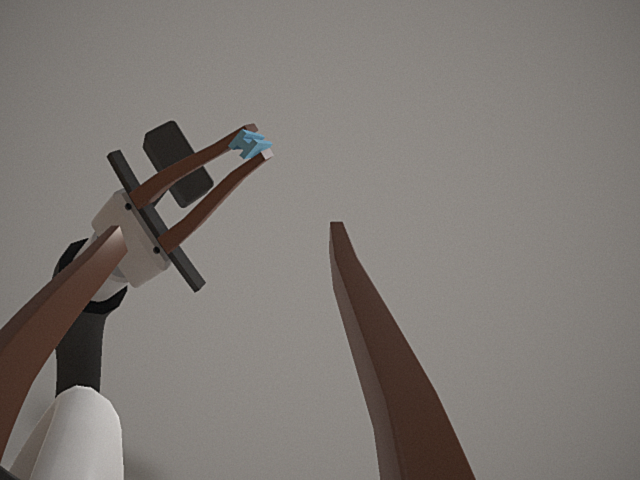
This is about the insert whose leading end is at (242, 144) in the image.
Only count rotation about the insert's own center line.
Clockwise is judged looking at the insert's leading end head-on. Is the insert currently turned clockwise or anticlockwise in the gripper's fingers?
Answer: Anticlockwise

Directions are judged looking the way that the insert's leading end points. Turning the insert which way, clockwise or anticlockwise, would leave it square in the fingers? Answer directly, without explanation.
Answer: Anticlockwise

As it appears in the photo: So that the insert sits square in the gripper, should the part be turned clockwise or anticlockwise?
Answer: Clockwise

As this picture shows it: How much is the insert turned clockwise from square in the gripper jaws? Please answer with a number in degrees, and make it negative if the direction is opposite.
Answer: -17
